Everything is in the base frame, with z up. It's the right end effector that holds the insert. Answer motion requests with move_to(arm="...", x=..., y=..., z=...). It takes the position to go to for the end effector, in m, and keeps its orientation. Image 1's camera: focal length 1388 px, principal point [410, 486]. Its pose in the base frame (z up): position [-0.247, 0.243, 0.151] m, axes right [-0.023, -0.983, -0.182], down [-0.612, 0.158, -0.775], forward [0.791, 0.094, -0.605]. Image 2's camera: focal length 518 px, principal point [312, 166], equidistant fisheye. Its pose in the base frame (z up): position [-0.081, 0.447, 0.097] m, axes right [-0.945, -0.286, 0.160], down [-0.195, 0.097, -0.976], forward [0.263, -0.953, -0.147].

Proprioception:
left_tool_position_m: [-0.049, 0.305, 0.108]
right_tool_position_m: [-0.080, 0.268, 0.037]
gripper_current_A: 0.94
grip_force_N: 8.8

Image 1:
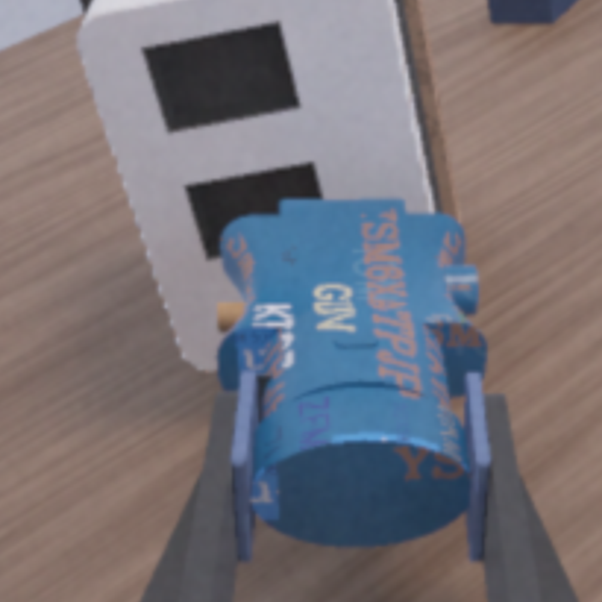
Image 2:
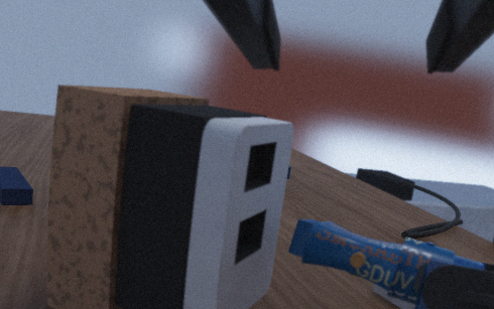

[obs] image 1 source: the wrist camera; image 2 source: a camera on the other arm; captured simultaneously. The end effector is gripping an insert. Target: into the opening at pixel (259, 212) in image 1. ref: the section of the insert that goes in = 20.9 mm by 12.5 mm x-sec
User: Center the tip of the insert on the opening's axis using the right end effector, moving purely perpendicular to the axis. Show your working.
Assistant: Now at [-0.080, 0.268, 0.037]
Move by [0.000, 0.015, 0.000]
x: -0.080 + 0.000 = -0.080
y: 0.268 + 0.015 = 0.283
z: 0.037 + 0.000 = 0.037
Final answer: move_to(arm="right", x=-0.080, y=0.283, z=0.037)
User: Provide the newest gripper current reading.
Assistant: 0.94 A
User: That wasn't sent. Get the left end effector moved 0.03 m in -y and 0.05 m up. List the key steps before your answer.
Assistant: Now at [-0.049, 0.305, 0.108]
Move by [0.000, -0.030, 0.050]
x: -0.049 + 0.000 = -0.049
y: 0.305 - 0.030 = 0.275
z: 0.108 + 0.050 = 0.158
Final answer: move_to(arm="left", x=-0.049, y=0.275, z=0.158)
